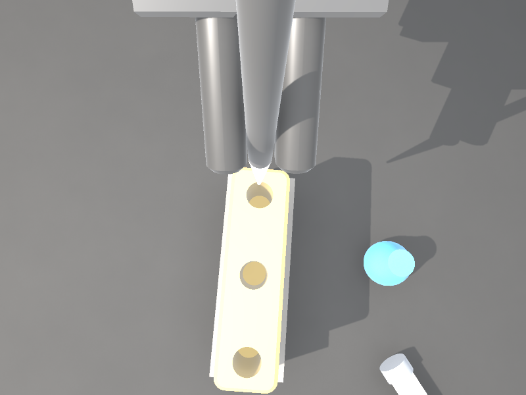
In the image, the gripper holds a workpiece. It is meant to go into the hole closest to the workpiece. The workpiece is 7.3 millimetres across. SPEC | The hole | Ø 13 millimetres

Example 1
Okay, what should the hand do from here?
It's lined up and straight, so slide it straight in.
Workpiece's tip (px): [259, 183]
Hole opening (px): [259, 194]
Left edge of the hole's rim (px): [246, 194]
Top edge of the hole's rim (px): [259, 181]
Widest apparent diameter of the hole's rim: 27 px
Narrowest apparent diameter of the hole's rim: 26 px
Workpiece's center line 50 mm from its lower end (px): [260, 142]
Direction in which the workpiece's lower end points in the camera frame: [-0.02, 0.18, 0.98]
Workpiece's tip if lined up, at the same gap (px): [260, 181]
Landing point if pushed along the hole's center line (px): [258, 196]
